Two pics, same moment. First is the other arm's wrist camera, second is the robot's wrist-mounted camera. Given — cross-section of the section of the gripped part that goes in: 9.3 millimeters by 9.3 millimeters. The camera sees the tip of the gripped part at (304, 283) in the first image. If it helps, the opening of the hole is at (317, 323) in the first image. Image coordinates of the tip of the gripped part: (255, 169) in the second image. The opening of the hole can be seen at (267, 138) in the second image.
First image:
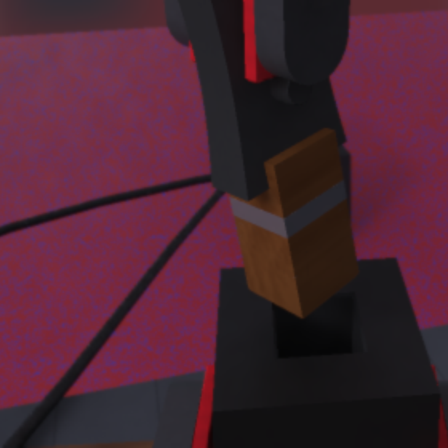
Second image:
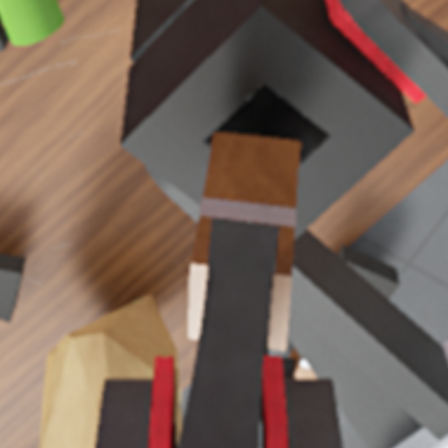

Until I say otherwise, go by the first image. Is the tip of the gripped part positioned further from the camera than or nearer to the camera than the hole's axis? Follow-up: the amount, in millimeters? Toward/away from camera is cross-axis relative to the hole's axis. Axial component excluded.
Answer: 1 mm further
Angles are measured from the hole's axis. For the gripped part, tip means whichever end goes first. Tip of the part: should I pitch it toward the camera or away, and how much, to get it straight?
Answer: Away, 2°
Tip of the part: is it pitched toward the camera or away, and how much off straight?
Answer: Toward, 2°
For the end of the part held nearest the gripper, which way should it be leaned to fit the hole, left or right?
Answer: right
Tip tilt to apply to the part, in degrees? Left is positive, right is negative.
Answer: +9°
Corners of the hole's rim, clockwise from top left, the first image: (274, 299), (352, 293), (364, 350), (277, 356)
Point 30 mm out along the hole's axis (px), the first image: (315, 84)
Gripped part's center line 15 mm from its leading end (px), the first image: (282, 167)
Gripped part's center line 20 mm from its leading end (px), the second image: (237, 322)
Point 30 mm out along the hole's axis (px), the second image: (288, 349)
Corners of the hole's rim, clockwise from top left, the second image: (206, 141), (264, 85), (328, 135), (269, 189)
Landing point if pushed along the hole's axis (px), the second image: (252, 142)
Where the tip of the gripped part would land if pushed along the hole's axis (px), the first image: (304, 319)
